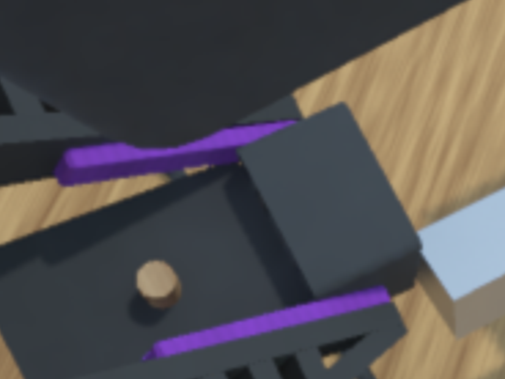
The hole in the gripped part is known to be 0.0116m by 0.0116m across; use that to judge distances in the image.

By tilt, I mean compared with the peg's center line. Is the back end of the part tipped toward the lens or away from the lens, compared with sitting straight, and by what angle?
Away from the lens, 1.8°
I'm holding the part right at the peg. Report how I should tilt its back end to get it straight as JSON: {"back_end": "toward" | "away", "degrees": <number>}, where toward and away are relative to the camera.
{"back_end": "toward", "degrees": 1.8}
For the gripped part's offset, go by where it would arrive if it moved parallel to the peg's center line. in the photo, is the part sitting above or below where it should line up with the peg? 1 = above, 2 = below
1
